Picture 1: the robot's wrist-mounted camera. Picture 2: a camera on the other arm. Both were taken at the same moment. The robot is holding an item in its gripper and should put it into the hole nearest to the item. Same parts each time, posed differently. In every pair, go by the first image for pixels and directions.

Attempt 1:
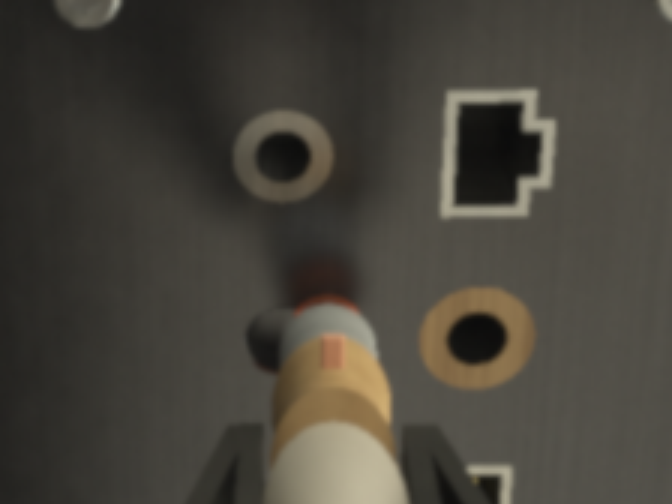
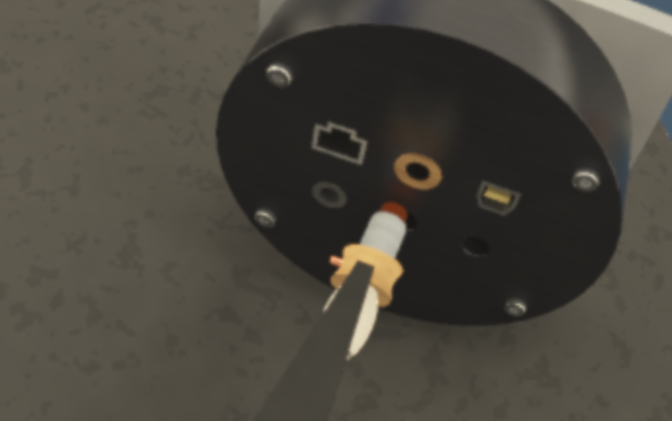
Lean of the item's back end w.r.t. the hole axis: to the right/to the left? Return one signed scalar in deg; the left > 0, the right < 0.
2
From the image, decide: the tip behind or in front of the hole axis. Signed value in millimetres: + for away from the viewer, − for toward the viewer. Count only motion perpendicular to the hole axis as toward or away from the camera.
-2.5
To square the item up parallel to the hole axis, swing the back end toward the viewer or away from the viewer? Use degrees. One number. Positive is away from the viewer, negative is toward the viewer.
2
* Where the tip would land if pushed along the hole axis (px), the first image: x=325, y=317

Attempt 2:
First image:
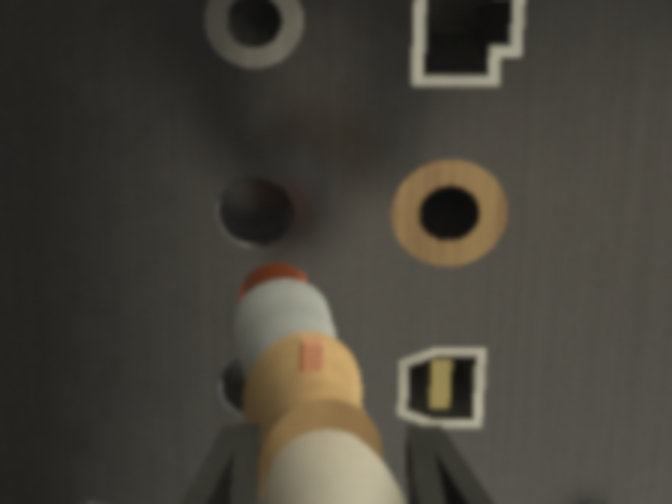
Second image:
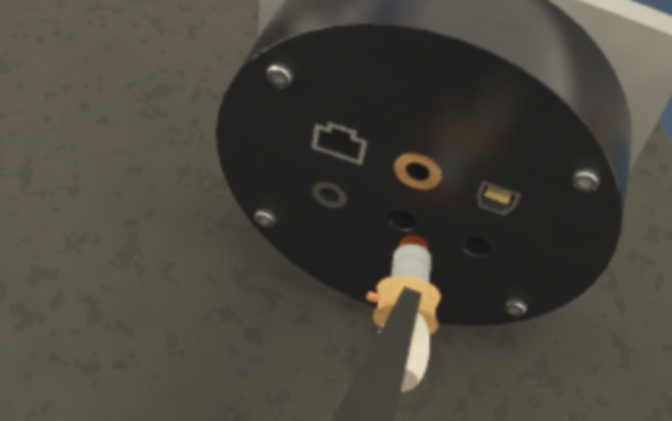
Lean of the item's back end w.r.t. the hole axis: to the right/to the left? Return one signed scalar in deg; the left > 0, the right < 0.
-10
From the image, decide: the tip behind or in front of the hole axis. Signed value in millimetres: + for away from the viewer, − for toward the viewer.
5.2
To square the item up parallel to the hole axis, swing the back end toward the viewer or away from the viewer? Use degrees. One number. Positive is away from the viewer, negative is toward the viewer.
-9
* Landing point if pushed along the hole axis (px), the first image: x=273, y=255

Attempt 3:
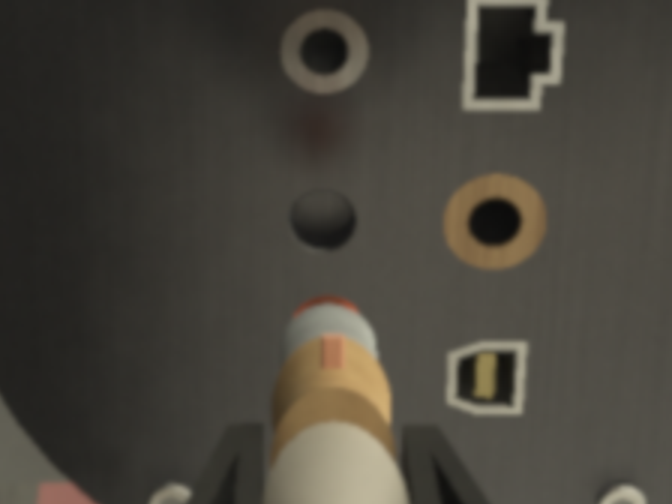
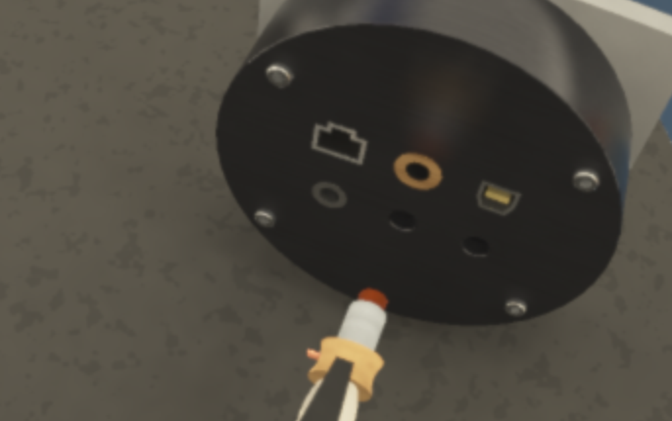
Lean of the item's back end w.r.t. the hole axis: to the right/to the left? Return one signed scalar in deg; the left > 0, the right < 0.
0
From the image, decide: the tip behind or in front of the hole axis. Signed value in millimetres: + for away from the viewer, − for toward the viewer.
0.0
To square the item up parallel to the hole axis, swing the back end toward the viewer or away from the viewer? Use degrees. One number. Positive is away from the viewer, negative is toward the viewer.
0
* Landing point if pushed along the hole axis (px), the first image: x=322, y=221
